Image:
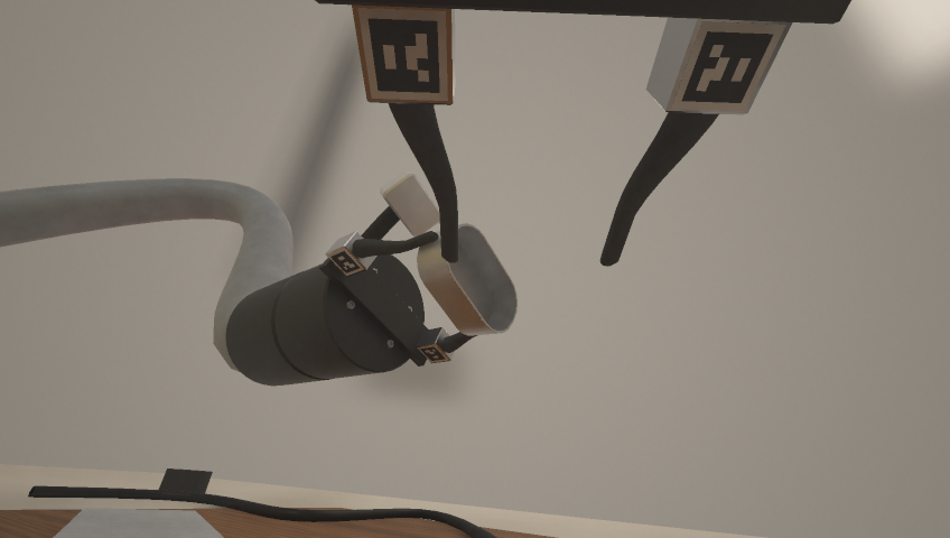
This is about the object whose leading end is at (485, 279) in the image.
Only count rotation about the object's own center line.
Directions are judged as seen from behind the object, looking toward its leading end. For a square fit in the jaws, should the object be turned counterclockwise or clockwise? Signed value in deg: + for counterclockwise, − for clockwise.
-4.3
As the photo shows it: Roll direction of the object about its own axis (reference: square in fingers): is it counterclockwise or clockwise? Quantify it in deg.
Clockwise, 4.3°
